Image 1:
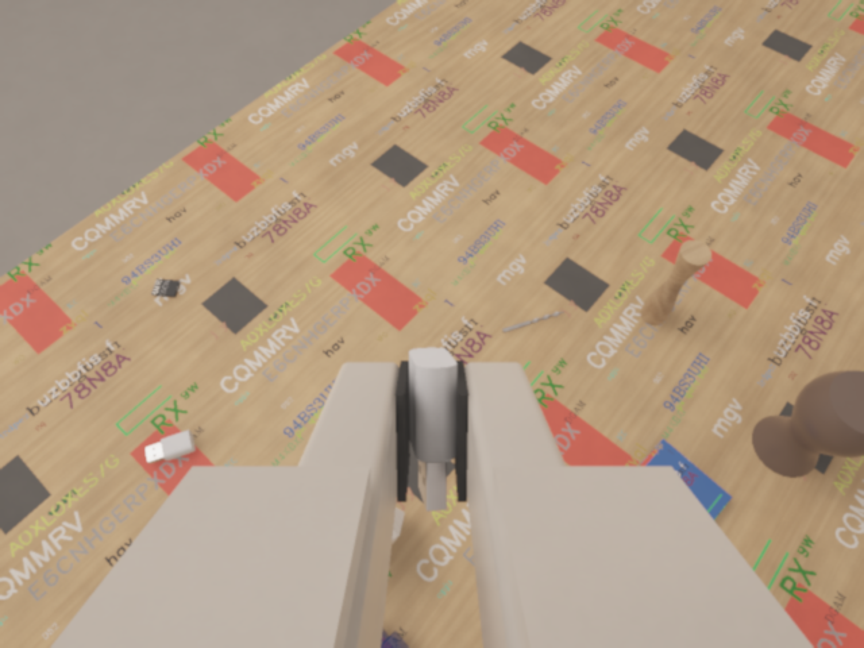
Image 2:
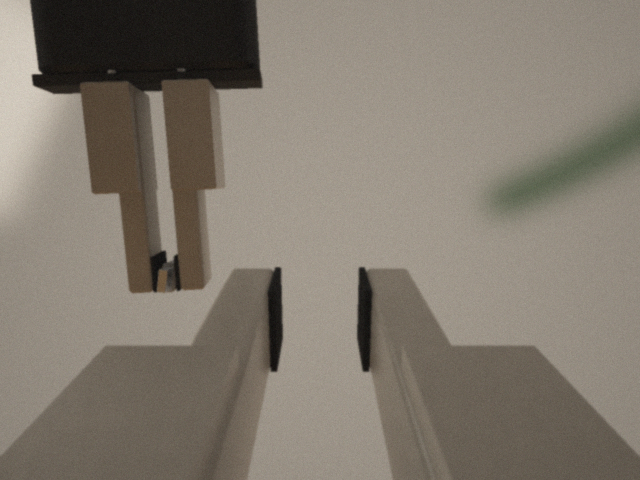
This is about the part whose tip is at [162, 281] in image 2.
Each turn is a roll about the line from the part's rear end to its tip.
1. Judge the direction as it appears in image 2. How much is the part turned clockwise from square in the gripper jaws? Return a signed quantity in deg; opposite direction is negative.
+9.7
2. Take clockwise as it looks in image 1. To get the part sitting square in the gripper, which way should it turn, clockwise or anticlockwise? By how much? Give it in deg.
clockwise, 9.7°
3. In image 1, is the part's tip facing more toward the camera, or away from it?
away
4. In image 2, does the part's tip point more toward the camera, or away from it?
toward
